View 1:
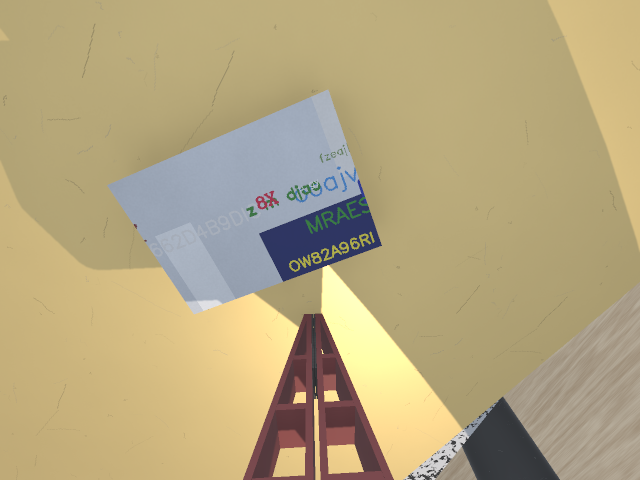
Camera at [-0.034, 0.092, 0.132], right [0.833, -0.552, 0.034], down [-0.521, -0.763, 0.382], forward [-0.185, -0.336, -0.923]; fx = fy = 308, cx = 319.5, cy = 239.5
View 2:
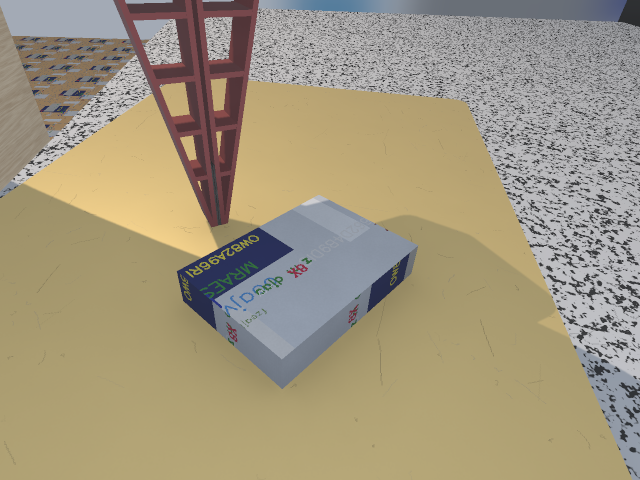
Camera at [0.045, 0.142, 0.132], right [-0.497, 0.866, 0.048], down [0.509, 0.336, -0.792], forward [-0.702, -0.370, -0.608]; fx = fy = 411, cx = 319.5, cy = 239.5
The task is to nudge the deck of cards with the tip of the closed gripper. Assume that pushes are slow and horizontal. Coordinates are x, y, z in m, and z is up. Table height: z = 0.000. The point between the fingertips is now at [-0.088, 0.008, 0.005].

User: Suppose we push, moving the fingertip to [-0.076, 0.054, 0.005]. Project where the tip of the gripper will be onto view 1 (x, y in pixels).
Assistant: [277, 244]

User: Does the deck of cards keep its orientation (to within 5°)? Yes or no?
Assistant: Yes
